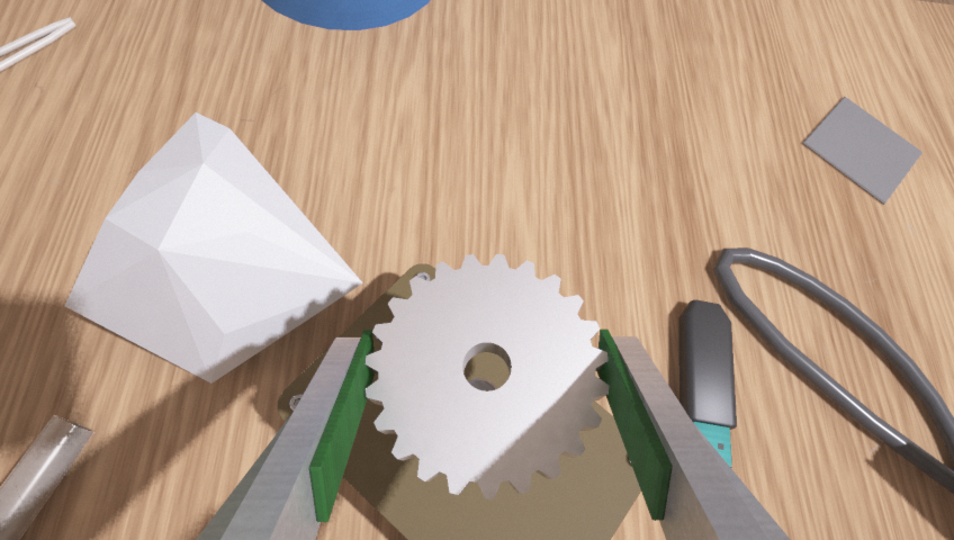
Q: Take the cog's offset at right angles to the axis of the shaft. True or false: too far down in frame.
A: False
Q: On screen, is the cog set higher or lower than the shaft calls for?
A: higher
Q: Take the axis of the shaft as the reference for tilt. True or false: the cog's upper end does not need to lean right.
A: false
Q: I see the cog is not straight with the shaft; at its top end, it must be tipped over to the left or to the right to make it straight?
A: It must be tipped to the right.
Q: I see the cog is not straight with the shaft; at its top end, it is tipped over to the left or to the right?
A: It is tipped to the left.
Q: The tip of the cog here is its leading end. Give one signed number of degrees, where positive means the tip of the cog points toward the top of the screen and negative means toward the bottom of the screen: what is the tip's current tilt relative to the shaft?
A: 4
